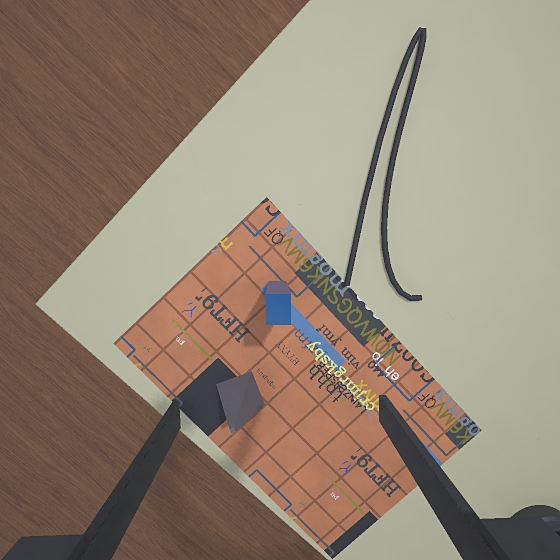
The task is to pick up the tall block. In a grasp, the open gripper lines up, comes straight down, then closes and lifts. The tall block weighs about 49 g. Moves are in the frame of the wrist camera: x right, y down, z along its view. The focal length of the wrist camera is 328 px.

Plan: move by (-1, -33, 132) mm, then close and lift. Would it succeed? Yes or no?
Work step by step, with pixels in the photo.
Open fingertips: (228, 307) and (329, 304)
Their height above the table: 102 mm
Way in: clear.
The fingers overlap it by 5 mm from their tips.
Width at the pads: 20 mm
Once gripped, the pads press on it head-on.
Weight: about 49 g
Center of mass: (277, 299), 2 mm horizontally from the middle of where it's gripped
The pads can hold that.
Answer: Yes

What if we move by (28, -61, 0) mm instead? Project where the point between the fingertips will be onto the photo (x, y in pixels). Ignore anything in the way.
(346, 263)

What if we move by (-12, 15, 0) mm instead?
(251, 447)
